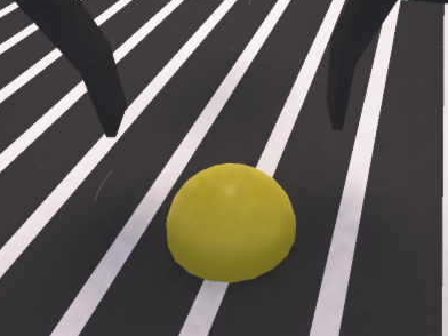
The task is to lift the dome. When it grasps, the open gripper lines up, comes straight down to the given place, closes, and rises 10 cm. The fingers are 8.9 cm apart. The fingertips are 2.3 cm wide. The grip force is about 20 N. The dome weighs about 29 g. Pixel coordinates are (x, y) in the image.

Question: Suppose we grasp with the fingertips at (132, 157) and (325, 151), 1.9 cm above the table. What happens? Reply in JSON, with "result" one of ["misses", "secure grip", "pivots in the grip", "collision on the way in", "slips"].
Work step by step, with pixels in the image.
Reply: Way in: clear.
The fingers overlap it by 0.4 cm from their tips.
They meet a corner or a slope.
That's too steep for friction to hold.
Answer: {"result": "slips"}
